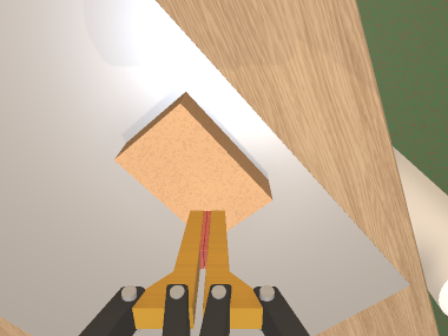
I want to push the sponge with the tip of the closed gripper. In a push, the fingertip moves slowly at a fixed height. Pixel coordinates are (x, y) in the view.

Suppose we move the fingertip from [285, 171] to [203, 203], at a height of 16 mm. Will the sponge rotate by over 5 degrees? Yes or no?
Yes
